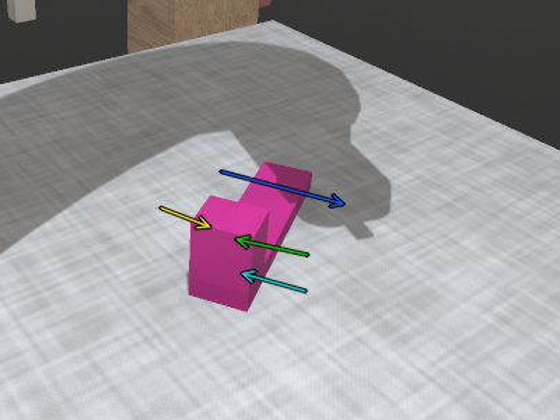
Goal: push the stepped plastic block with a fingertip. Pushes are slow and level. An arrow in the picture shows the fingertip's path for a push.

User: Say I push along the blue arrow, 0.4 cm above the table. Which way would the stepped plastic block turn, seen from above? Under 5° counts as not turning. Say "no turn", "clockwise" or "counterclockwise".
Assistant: clockwise

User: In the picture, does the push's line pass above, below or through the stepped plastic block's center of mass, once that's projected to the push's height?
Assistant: Above it

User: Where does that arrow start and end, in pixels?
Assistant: From (221, 171) to (342, 203)
